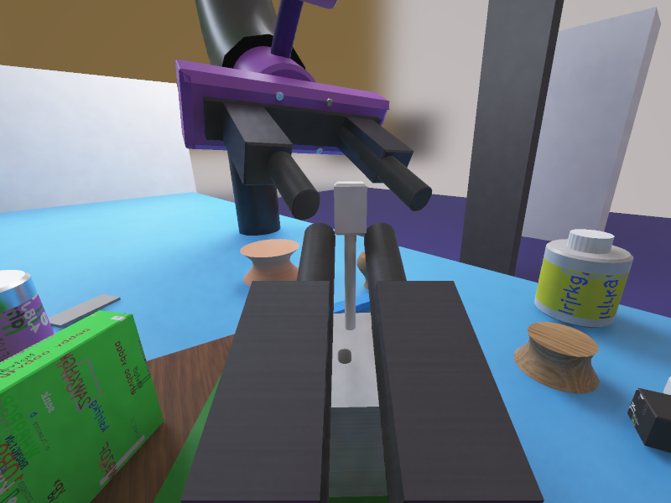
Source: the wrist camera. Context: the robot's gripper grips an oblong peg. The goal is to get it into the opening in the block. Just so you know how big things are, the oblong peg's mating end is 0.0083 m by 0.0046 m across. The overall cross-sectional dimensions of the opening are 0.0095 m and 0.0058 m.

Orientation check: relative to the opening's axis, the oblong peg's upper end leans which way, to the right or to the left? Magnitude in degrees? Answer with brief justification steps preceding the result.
Leading end at [350, 325]
50 mm back along its center line: [350, 209]
If it were straight, that would be at [347, 210]
The difference has a component of 2.4 px to the right
At about 2.66 px/mm, that's 2.4 / 2.66 = 0.9 mm
Its upper end leans asin(0.9 / 50) = 1° that way, so its leading end points to the left
Answer: 1° right
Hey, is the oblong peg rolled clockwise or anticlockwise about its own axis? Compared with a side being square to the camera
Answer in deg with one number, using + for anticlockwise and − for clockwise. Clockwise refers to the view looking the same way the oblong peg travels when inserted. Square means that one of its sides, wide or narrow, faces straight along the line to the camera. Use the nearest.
1
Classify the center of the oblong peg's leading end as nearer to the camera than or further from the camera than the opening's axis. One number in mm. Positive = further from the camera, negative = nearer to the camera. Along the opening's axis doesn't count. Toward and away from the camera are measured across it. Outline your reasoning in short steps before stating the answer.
Leading end at [350, 325], opening at [345, 355]
Gap along the axis ≈ 11.9 mm
Pushed straight in, it lands at [350, 349]
Its miss has a component of 6.7 px further from the camera
Scale that way ≈ 1.49 px/mm
Offset = 6.7 / 1.49 = 4.5 mm
Answer: 4.5
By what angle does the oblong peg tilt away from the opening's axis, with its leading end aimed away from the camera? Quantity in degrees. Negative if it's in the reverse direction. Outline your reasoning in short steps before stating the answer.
Leading end at [350, 325]
50 mm back along its center line: [350, 209]
If it were straight, that would be at [347, 210]
The difference has a component of 0.7 px further from the camera
At about 0.53 px/mm, that's 0.7 / 0.53 = 1.3 mm
Its upper end leans asin(1.3 / 50) = 1° that way, so its leading end points nearer to the camera
Answer: -1
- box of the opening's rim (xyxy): [338, 348, 351, 363]
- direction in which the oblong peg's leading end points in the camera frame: [0.01, 0.95, 0.31]
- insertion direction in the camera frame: [0.03, 0.94, 0.33]
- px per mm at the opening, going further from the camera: 1.5
